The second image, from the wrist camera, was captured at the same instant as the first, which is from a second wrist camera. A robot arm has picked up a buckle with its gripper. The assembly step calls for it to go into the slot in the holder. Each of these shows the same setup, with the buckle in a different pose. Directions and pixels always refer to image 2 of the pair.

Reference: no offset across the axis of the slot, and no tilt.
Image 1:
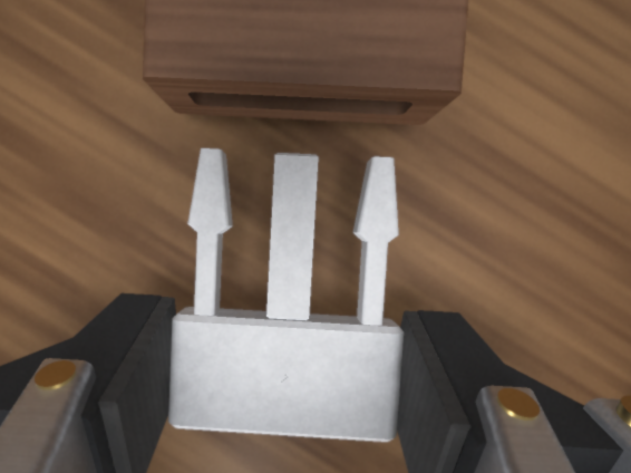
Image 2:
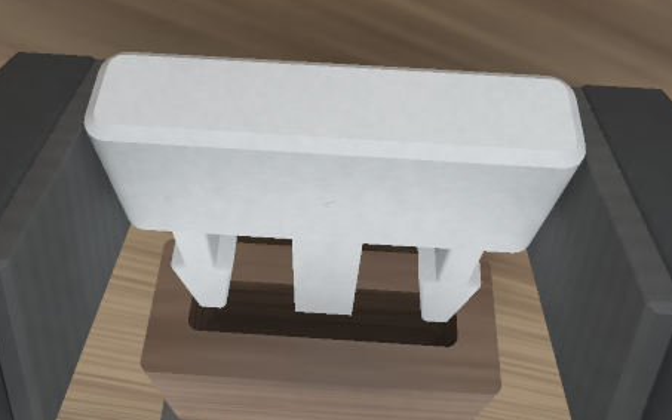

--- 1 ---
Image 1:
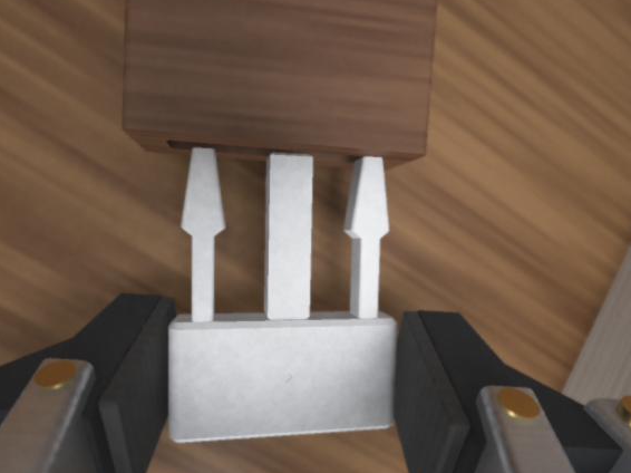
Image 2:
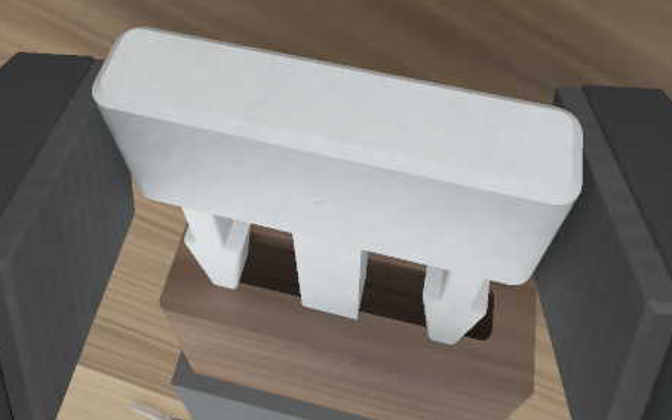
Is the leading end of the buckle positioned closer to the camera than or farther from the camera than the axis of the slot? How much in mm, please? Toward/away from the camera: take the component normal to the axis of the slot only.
2 mm closer
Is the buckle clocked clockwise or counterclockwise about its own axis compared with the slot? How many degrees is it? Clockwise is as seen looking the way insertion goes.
1° clockwise
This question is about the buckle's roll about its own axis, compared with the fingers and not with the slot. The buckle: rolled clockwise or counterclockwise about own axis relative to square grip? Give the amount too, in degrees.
11° clockwise
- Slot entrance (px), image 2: [352, 281]

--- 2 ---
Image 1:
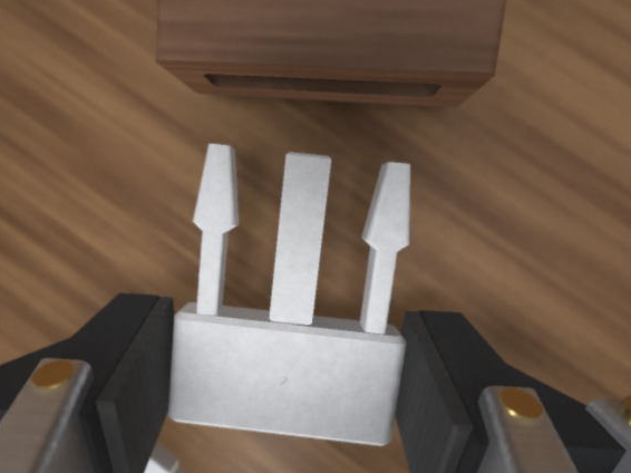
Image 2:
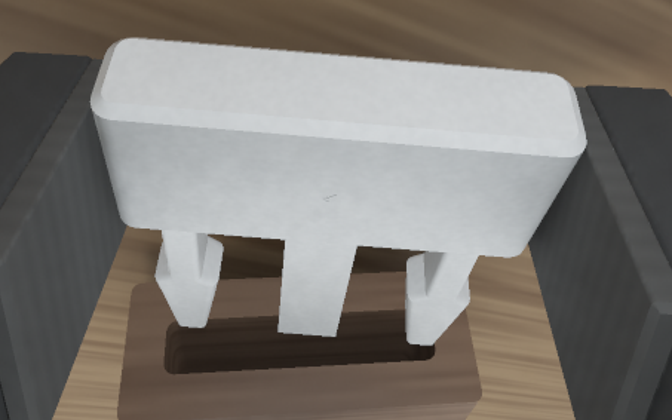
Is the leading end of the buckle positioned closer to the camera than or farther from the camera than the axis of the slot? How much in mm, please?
0 mm
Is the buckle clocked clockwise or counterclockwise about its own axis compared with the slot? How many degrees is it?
7° clockwise
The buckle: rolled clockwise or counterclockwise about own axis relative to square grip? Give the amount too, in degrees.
0°
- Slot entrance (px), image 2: [301, 340]

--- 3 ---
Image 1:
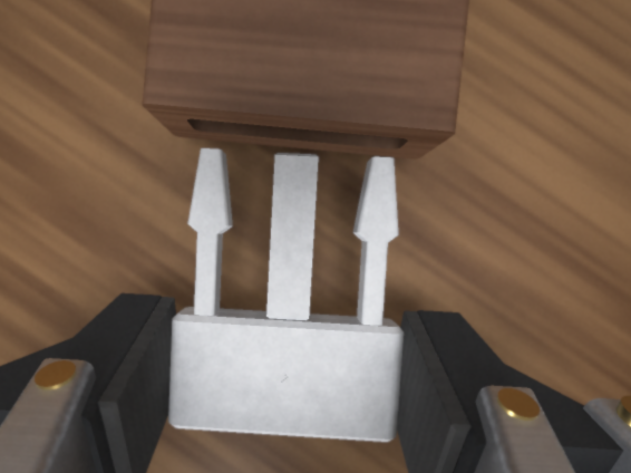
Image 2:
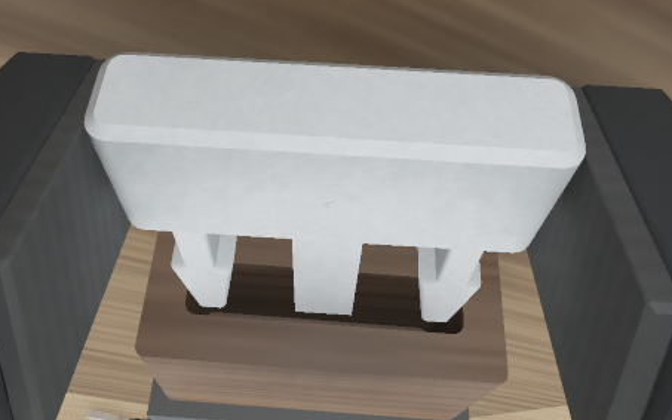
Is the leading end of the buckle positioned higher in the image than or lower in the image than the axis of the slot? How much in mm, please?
0 mm
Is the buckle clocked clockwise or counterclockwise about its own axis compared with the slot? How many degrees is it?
0°
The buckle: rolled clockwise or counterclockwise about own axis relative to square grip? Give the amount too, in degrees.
0°
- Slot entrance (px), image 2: [325, 296]

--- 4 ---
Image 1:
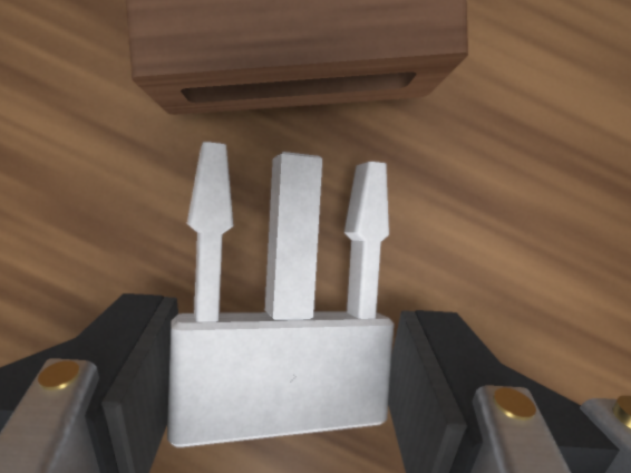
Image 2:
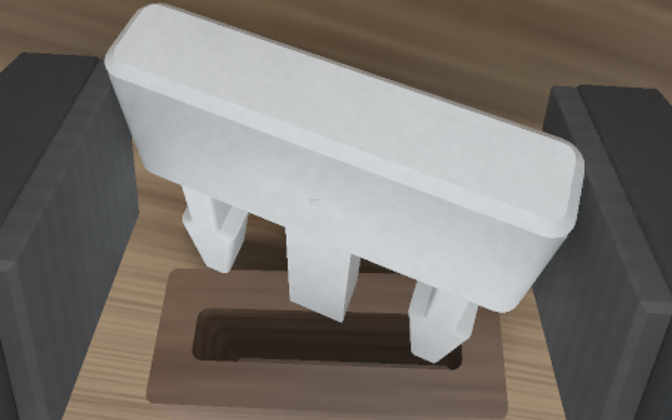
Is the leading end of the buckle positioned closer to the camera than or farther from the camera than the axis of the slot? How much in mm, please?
3 mm farther
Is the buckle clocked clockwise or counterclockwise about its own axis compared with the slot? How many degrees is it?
18° clockwise
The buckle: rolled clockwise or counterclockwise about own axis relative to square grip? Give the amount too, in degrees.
18° clockwise
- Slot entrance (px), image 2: [325, 337]

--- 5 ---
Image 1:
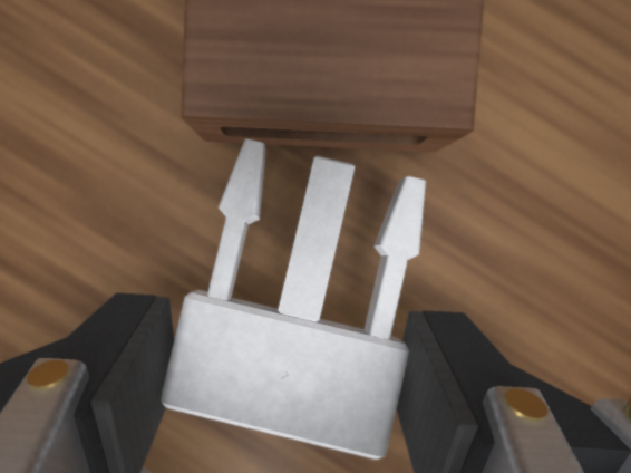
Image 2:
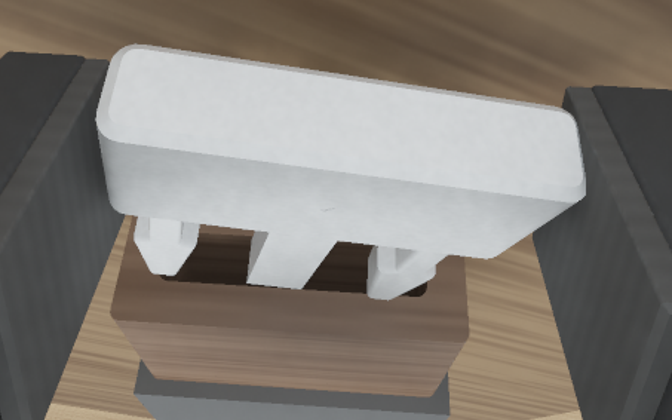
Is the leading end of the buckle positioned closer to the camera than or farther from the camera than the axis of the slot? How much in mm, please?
2 mm closer
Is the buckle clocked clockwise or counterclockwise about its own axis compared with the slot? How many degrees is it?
0°
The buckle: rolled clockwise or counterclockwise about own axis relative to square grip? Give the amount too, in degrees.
0°
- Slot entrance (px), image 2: [293, 263]
